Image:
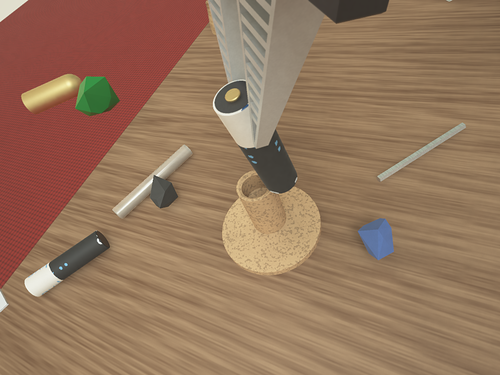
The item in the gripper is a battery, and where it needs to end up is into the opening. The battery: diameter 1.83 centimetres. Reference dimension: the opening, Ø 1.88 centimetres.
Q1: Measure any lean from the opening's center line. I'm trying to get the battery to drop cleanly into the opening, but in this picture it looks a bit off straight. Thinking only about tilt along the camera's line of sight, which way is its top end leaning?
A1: Toward the camera

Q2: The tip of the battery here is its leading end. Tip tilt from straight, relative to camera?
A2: 4.0° away from the camera.

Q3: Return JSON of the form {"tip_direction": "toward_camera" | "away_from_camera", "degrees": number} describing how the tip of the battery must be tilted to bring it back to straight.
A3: {"tip_direction": "toward_camera", "degrees": 4.0}

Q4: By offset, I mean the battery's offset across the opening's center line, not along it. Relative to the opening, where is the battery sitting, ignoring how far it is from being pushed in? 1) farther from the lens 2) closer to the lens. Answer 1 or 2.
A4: 2

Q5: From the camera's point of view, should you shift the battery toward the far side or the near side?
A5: The far side

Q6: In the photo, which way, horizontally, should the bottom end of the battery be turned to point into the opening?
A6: Left

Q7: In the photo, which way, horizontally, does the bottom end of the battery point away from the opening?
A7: Right

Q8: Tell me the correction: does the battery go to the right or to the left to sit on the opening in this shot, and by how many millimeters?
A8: To the left, 15.8 millimeters
